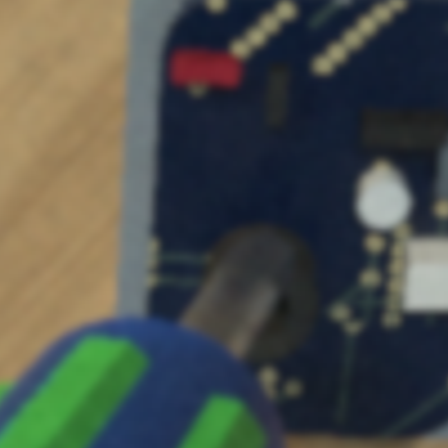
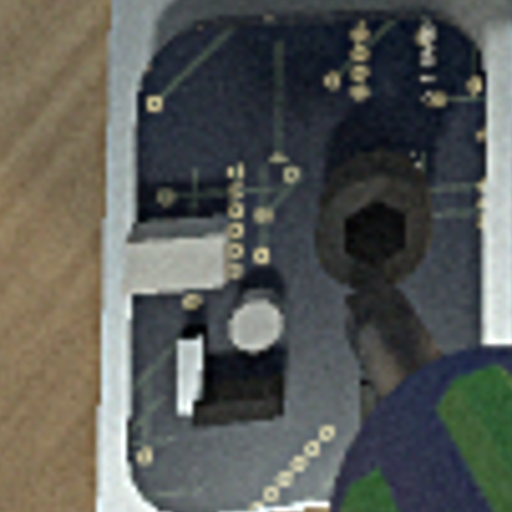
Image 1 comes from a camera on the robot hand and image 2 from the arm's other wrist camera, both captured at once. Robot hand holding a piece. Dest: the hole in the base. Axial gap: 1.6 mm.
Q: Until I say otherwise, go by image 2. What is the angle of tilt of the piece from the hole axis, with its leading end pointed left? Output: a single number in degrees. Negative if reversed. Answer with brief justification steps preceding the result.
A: Leading end at (371, 307)
30 mm back along its center line: (438, 429)
If it were straight, that would be at (367, 438)
The difference has a component of 71.8 px right
At about 11.01 px/mm, that's 71.8 / 11.01 = 6.5 mm
Its back end leans asin(6.5 / 30) = 13° that way, so its leading end points left
=> 13
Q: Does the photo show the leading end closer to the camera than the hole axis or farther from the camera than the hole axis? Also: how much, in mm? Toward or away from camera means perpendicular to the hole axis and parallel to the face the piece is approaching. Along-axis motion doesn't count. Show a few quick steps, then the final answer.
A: Image 2: leading end at (371, 307), hole at (375, 233)
Image 1: leading end at (264, 257), hole at (257, 313)
Let g be the gap along the axis, d the offset away from image 2's camera, and s the offset to the right in image 2
s ≈ -0.1 mm
In image 2 it looks 8.0 mm out along the axis: 0.32 g + 0.95 d = 8.0
In image 1 it looks -6.3 mm out along the axis: 0.46 g - 0.89 d - 0.03 s = -6.3
Solving: g = 1.6 mm, d = 7.9 mm
=> Farther, 7.9 mm
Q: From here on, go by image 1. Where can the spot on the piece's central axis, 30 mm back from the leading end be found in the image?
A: (185, 382)
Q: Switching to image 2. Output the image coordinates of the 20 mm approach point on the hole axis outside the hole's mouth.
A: (372, 301)
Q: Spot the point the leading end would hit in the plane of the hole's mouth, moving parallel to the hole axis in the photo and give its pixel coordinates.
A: (371, 302)
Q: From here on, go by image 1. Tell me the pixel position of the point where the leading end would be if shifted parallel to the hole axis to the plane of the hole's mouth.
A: (265, 251)
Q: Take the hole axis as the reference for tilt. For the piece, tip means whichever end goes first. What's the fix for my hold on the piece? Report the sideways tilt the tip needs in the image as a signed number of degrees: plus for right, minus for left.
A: -13°
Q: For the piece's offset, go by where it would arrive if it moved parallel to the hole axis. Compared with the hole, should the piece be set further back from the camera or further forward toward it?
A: Further back
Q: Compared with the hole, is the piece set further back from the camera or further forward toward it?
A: Further forward
